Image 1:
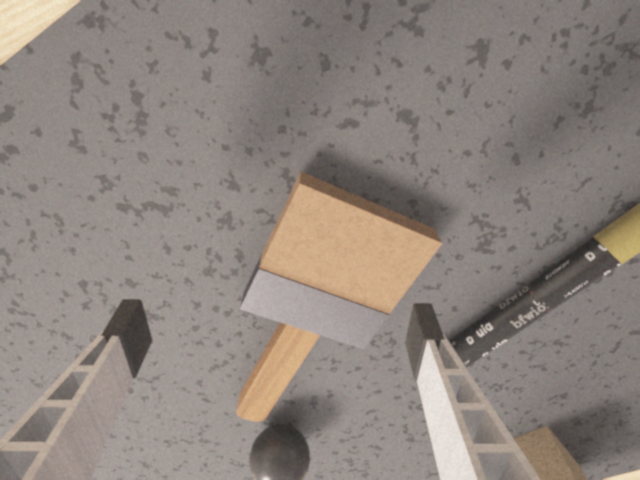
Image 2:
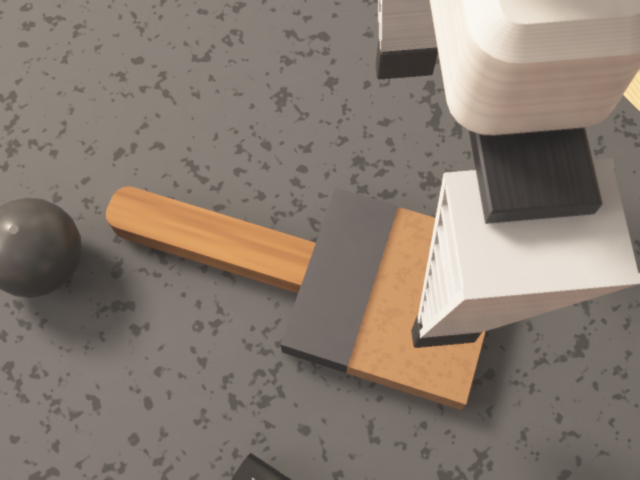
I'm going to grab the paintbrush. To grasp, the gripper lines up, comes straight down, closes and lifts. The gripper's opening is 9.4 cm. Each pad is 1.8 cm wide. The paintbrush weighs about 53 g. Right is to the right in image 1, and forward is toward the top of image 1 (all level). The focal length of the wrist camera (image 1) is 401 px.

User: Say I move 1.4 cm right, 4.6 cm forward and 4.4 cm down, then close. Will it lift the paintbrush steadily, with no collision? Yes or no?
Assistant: No

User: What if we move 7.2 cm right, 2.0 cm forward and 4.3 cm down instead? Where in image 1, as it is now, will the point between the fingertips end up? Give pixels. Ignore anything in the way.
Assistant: [452, 213]

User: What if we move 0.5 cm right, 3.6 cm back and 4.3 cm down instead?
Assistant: [298, 313]
